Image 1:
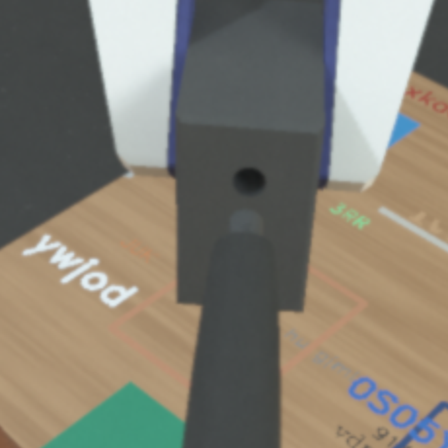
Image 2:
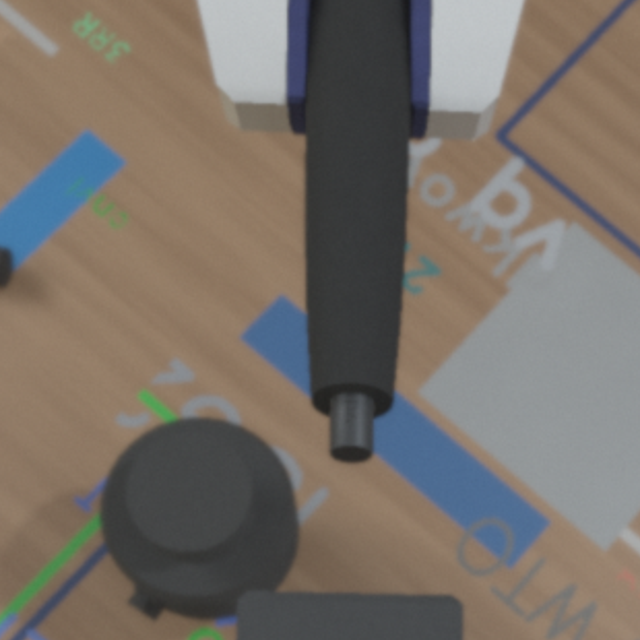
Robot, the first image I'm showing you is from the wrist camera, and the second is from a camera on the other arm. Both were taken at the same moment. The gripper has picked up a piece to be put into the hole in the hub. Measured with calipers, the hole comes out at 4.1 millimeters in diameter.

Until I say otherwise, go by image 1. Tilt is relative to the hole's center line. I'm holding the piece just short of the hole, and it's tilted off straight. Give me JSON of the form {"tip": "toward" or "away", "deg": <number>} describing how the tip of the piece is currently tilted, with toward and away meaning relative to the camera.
{"tip": "toward", "deg": 12}
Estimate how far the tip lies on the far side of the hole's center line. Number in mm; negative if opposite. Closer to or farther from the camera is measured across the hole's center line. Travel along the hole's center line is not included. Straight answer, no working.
-2.6
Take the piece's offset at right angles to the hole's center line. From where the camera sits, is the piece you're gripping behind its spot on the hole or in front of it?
In front
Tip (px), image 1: (246, 220)
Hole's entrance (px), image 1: (249, 182)
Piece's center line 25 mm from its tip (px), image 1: (233, 412)
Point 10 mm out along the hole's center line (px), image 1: (245, 230)
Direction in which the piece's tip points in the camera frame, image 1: [0.02, -0.85, 0.53]
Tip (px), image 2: (351, 454)
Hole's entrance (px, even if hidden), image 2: (348, 599)
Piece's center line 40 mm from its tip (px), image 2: (359, 60)
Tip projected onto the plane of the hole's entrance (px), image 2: (347, 597)
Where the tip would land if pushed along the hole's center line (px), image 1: (250, 163)
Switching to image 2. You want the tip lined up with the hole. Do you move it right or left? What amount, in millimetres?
Right, 0.1 mm
